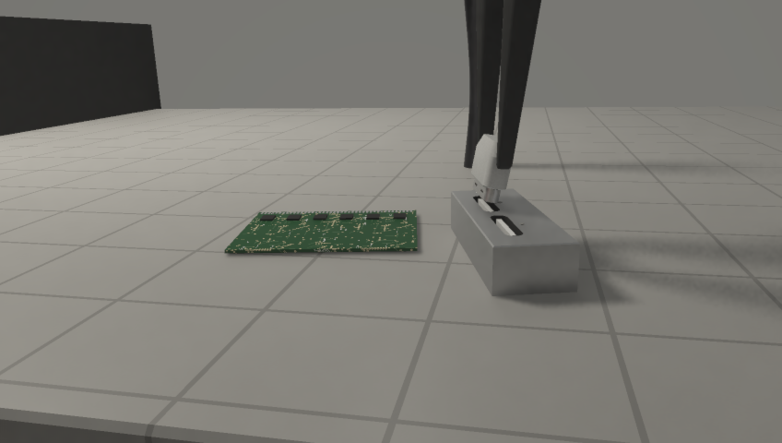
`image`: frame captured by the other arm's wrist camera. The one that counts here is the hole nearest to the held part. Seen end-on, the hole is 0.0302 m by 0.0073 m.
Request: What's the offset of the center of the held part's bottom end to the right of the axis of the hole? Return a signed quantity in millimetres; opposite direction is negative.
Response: -0.6
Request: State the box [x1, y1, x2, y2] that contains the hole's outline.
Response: [471, 195, 501, 211]
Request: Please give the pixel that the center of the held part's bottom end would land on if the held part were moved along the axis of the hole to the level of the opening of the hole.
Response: (484, 202)
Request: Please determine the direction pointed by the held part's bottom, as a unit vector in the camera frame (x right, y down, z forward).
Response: [-0.17, 0.95, 0.27]
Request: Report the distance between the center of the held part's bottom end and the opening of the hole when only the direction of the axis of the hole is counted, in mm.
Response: 3.7
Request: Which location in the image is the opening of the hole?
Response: (485, 203)
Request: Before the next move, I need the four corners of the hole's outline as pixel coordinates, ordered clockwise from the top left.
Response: (471, 196), (486, 195), (501, 211), (485, 211)
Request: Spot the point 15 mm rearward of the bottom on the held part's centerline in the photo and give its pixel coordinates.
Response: (491, 163)
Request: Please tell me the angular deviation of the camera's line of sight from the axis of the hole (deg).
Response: 76
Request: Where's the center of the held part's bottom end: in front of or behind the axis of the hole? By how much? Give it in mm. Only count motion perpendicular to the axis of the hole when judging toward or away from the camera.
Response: 0.9 mm behind
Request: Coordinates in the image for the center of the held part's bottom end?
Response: (484, 195)
